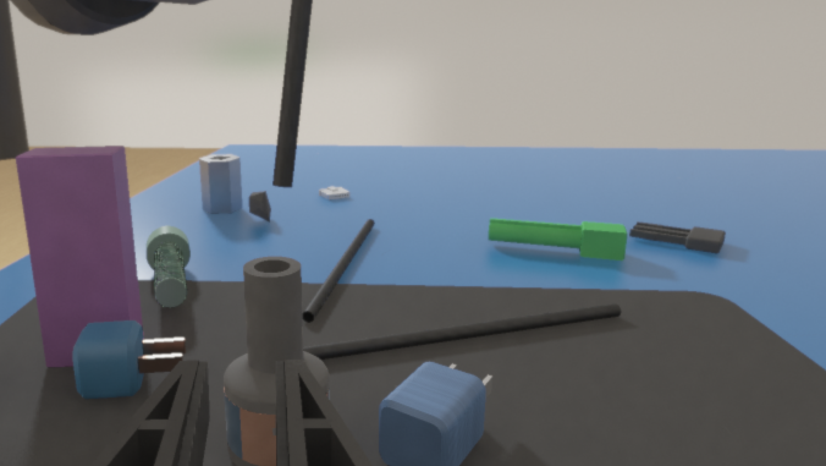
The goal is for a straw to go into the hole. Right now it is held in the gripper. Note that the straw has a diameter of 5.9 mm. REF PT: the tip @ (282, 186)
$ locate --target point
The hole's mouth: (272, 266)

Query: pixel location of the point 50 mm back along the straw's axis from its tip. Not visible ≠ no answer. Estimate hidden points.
(301, 10)
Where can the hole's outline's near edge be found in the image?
(272, 272)
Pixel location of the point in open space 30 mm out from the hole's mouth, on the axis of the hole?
(268, 168)
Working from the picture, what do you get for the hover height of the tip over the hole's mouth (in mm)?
23.8 mm
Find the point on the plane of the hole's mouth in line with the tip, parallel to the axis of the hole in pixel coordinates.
(284, 262)
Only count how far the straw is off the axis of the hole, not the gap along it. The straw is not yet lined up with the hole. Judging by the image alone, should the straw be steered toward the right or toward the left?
Toward the left
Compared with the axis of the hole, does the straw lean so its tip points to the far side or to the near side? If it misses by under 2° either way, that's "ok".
Near side
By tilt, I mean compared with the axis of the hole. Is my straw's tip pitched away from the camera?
No.
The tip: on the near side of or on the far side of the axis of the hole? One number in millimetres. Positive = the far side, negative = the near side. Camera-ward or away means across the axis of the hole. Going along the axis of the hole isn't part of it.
3.2
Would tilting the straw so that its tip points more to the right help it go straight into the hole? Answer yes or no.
yes
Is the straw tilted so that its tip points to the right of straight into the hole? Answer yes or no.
no
